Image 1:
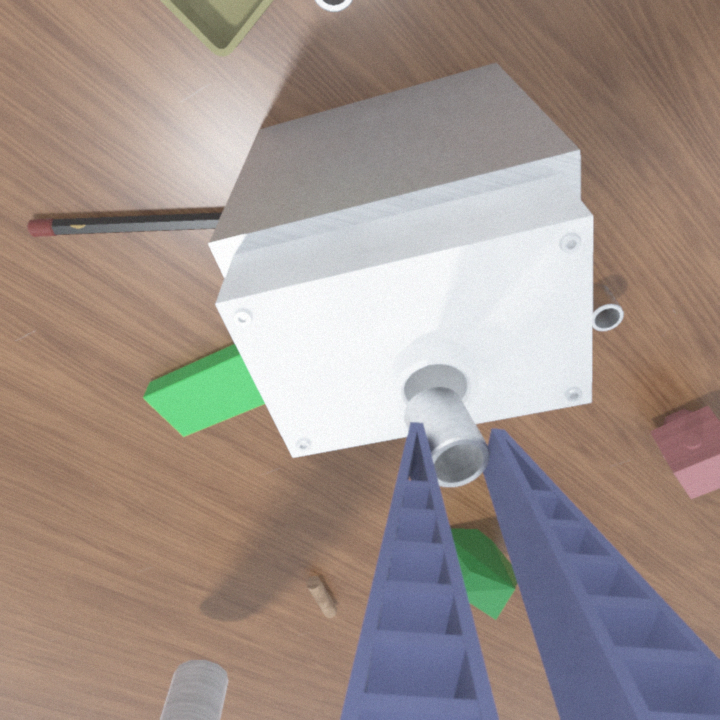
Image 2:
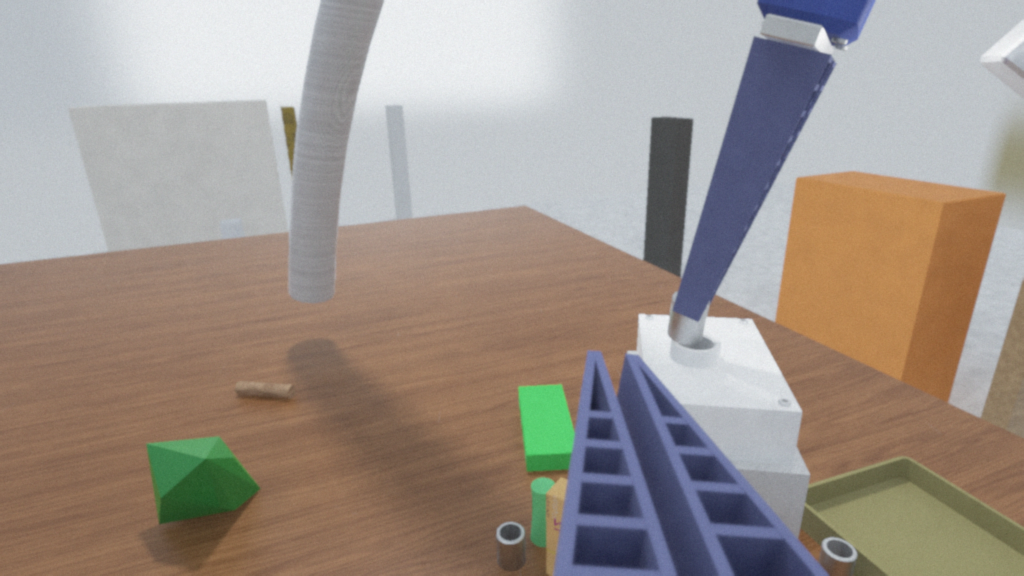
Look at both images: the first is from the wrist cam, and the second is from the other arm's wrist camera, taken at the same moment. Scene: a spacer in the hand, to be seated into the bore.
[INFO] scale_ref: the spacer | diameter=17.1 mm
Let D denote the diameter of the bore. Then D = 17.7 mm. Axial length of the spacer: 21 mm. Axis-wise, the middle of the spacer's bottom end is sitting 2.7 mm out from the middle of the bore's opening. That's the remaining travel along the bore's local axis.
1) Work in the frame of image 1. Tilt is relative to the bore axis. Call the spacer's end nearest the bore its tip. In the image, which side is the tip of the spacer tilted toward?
Left

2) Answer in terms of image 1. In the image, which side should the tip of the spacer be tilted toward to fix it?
Right

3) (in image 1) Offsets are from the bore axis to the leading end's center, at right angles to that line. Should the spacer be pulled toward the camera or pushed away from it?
pulled

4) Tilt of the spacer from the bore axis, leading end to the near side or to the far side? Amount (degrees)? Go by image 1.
3° to the far side

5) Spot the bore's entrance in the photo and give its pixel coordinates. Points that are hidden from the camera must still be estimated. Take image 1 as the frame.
[436, 390]

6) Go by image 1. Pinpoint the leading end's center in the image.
[433, 411]

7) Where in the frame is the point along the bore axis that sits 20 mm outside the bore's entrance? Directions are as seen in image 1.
[445, 444]

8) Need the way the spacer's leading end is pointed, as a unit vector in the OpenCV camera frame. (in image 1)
[-0.19, -0.54, 0.82]

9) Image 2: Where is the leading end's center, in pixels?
[684, 334]

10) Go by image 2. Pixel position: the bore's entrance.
[695, 341]

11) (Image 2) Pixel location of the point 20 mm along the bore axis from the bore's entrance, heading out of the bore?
[699, 303]

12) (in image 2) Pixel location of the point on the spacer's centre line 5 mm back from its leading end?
[686, 325]

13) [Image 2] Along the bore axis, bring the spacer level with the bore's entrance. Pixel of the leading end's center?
[684, 338]

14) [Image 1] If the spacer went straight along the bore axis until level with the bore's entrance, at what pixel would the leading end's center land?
[432, 405]

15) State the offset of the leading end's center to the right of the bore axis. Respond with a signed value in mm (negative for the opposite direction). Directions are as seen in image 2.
-5.5
